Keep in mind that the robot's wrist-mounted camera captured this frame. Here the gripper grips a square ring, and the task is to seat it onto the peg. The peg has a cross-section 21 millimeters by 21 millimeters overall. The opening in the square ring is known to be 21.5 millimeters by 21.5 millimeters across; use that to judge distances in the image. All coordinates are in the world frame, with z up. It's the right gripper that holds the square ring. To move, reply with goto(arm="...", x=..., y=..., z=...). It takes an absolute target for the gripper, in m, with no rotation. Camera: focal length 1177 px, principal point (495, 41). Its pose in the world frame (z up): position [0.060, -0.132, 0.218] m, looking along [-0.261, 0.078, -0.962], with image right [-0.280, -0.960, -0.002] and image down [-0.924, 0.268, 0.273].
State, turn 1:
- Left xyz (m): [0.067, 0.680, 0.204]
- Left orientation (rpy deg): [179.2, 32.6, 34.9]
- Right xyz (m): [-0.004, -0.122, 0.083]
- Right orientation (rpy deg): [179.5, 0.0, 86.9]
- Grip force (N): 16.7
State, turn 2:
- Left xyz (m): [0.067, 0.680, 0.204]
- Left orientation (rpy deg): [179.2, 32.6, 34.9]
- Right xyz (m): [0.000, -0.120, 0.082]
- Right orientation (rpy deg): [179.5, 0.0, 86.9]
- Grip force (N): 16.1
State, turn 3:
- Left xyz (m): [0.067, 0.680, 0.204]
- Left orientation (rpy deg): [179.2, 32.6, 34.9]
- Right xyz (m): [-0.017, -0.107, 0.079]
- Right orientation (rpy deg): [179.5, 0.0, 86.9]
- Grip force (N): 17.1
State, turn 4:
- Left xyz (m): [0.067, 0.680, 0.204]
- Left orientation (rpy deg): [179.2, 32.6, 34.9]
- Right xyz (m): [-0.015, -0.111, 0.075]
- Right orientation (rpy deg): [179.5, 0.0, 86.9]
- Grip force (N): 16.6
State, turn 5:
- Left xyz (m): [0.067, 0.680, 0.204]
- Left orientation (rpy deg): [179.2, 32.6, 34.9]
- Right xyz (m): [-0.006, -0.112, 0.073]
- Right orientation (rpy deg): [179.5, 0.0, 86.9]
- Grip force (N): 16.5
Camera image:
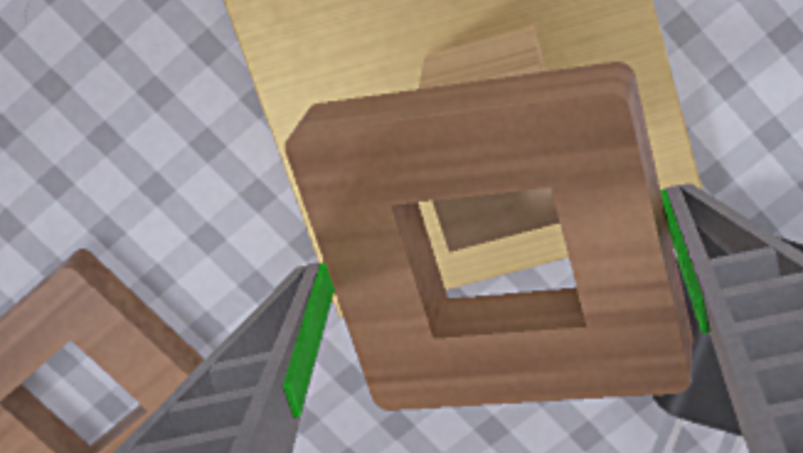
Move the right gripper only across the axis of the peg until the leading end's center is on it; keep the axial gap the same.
goto(arm="right", x=-0.006, y=-0.111, z=0.073)
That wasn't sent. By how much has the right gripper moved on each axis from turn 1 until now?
[-0.002, 0.010, -0.010]
